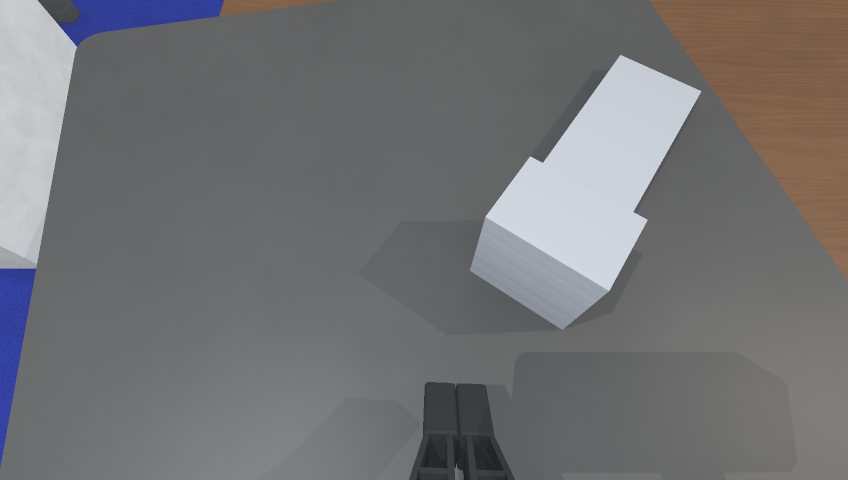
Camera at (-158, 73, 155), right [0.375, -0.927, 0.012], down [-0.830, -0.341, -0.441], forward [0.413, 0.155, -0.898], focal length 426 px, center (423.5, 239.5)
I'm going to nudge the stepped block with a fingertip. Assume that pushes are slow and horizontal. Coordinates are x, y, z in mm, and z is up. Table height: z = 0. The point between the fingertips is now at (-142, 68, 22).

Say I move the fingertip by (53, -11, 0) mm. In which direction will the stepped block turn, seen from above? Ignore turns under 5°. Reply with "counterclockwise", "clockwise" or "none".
none
